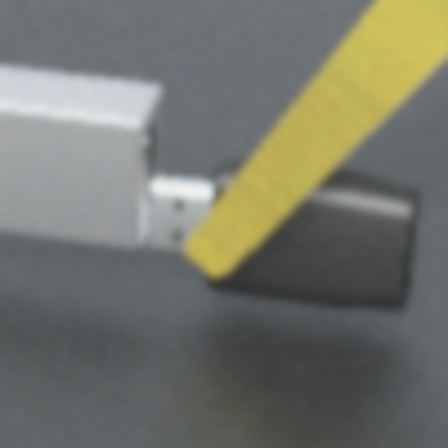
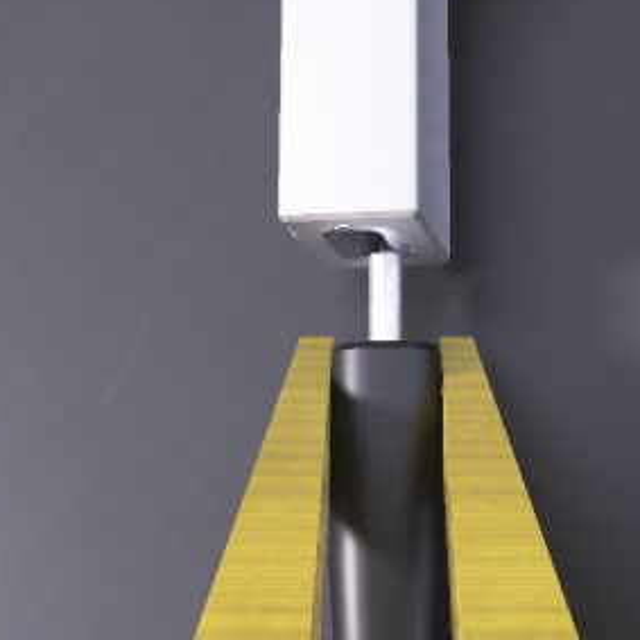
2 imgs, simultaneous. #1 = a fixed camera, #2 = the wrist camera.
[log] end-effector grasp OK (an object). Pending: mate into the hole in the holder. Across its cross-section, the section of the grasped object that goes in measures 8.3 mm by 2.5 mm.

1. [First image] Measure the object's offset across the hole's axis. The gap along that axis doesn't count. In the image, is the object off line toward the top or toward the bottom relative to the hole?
Toward the bottom
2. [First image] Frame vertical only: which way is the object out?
Toward the bottom
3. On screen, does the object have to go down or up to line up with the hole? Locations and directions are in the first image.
Up
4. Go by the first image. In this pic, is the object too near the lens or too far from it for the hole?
Too far
